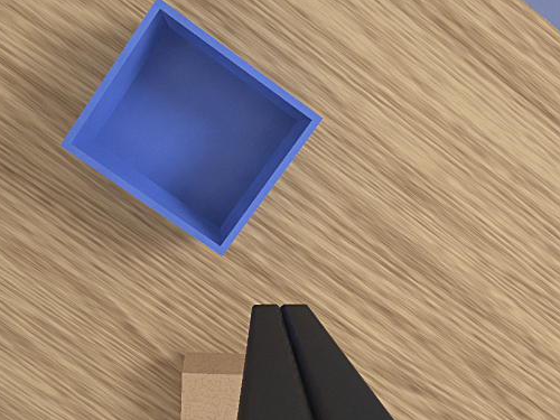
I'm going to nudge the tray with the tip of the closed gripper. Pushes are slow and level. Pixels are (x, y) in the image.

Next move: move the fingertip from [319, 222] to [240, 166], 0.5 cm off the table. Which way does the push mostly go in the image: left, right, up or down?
left

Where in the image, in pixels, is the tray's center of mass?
[194, 131]

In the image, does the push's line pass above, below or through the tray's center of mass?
Through it

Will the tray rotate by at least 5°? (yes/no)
no
